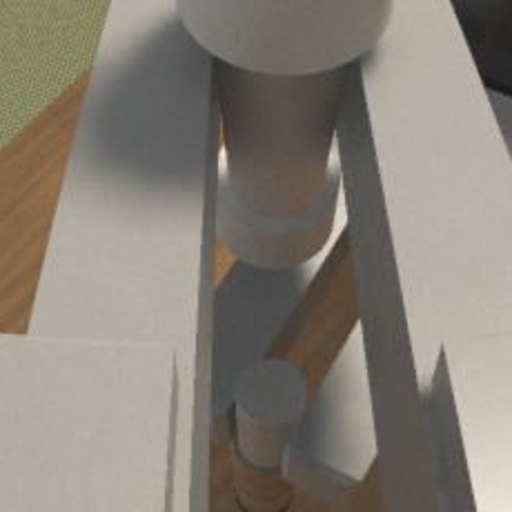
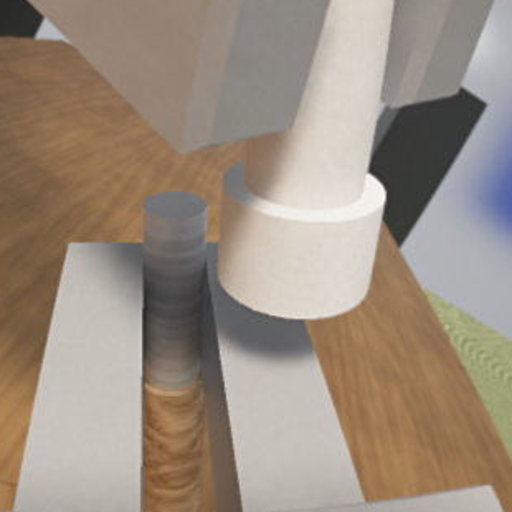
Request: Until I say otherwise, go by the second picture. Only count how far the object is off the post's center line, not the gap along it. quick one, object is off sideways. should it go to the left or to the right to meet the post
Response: to the left
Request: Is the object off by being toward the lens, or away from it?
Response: Toward the lens, 21.8 mm.
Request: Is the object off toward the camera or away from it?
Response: toward
